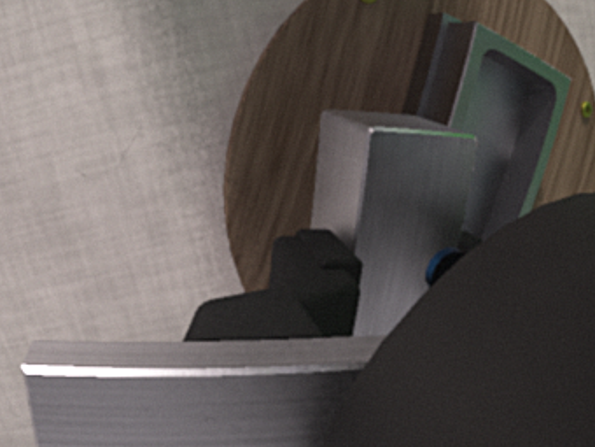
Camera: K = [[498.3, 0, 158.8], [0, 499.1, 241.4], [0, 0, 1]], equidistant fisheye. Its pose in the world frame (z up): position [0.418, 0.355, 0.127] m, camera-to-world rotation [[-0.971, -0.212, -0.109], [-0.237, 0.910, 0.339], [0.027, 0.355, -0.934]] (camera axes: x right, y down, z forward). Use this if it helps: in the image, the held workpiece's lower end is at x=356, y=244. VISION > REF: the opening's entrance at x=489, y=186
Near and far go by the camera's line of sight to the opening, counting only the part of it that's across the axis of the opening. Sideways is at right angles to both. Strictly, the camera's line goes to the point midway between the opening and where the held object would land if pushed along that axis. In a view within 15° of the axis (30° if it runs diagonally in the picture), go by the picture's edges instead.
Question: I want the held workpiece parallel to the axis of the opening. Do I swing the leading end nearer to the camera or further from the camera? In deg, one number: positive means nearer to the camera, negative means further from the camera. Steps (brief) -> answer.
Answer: If it were straight, the held workpiece would be seen about 32° from end-on
It's seen about 34° from end-on
Its rear end leans 34 - 32 = 2° further from the camera, so its leading end points nearer to the camera
Answer: -2
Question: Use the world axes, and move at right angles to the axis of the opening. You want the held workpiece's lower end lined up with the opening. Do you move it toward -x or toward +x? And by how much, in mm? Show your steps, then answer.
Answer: Move toward the bottom of the picture ≈ -29.1 mm, along [0.20, 0.98, 0.00]
Move further from the camera ≈ 29.3 mm, along [-0.98, 0.20, 0.00]
x: -29.1 × 0.2 + 29.3 × -0.98 = -34.5 mm
Answer: 34.5 mm -x
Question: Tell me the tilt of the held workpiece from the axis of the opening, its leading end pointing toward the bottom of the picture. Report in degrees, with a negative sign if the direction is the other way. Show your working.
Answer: Leading end at x=356, y=244
20 mm back along its center line: x=396, y=284
If it were straight, that would be at x=394, y=282
The difference has a component of 1.1 px toward the bottom of the picture
At about 5.16 px/mm, that's 1.1 / 5.16 = 0.2 mm
Its rear end leans asin(0.2 / 20) = 1° that way, so its leading end points toward the top of the picture
Answer: -1
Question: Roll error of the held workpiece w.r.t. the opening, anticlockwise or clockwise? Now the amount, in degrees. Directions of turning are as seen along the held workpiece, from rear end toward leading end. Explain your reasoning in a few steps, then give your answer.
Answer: Across its leading end, its midline runs from x=336, y=352 to x=372, y=114
Matched to the opening, that would run from x=311, y=352 to x=399, y=120
So it's rolled about 14° anticlockwise
Answer: 14 degrees anticlockwise
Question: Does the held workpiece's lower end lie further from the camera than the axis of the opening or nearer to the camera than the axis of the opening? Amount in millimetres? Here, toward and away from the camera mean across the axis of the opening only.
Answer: 29.3 mm nearer
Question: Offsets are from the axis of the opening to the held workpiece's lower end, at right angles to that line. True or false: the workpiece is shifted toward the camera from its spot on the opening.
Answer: True
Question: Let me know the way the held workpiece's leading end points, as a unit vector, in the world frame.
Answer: [0.03, -0.02, -1.00]
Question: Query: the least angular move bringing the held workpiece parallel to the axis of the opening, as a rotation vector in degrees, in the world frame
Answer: [1, 2, 0]
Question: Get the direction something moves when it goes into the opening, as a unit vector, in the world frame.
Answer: [0.00, 0.00, -1.00]
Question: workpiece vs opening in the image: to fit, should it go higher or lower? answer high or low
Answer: high
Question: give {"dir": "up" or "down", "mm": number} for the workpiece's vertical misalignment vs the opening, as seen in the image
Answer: {"dir": "down", "mm": 29.1}
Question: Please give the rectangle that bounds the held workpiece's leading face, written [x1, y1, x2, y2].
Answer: [293, 111, 416, 356]
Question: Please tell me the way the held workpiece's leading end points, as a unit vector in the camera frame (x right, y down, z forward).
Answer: [-0.06, -0.38, 0.92]
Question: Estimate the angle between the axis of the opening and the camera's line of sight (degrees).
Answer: 41
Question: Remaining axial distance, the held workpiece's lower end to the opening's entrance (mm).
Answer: 3.8 mm
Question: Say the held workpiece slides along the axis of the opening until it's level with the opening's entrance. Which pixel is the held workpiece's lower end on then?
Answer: x=350, y=238
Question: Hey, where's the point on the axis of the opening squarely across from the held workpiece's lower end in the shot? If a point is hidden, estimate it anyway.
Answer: x=498, y=190
